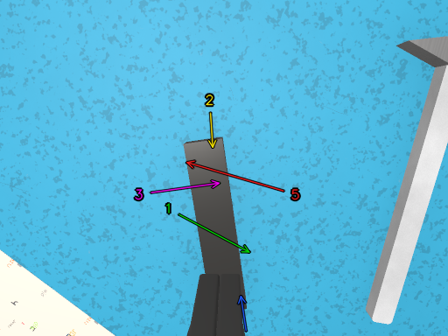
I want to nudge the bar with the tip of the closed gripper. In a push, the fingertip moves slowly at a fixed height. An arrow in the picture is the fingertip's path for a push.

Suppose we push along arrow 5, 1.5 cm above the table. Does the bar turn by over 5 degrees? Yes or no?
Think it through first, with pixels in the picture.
The push goes from [283, 190] to [187, 162].
In the picture, it goes mostly left.
The center of mass is at [217, 226].
The push's line passes above the center of mass.
Pushing left, above the center of mass, turns it counterclockwise.
Answer: Yes
